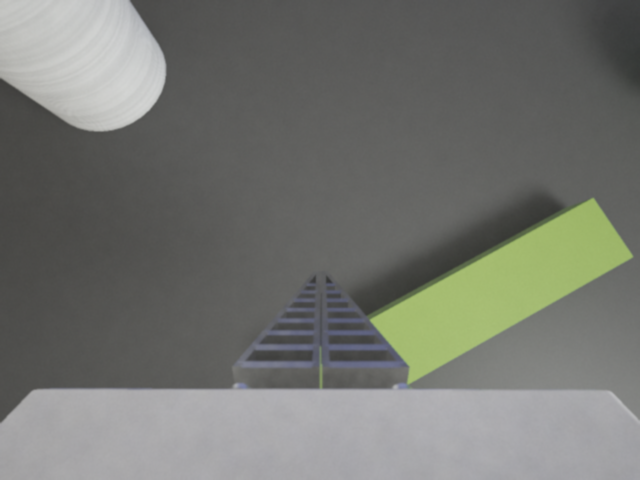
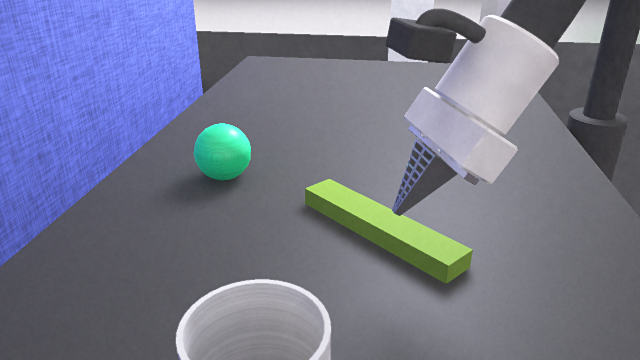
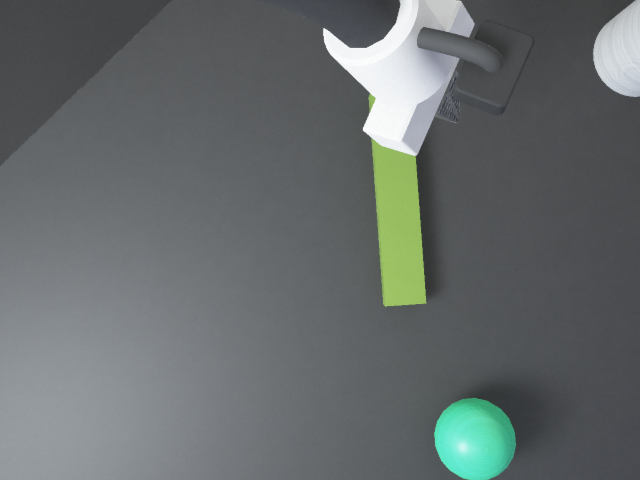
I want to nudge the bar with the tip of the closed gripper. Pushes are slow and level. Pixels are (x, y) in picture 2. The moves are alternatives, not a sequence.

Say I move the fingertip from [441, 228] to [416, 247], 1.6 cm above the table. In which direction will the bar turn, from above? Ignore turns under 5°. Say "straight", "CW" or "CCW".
CW

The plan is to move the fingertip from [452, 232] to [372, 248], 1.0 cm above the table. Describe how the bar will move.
It slides, and turns clockwise by about 30° (seen from above).

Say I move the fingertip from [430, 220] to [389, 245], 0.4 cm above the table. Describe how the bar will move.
It slides, and turns clockwise by about 20° (seen from above).

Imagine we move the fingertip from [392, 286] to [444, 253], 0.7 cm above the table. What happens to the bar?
It slides, and turns counterclockwise by about 20° (seen from above).

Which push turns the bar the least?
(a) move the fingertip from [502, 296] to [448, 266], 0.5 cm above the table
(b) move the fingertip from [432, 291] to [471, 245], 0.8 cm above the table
(a)

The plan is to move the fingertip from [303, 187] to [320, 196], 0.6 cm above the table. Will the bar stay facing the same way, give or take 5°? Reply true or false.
true

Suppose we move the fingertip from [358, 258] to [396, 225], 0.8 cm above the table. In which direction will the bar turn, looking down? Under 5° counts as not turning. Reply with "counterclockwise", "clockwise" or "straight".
counterclockwise

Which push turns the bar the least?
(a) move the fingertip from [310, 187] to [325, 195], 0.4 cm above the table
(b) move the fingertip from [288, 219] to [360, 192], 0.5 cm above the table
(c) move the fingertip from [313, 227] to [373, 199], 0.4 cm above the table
(a)
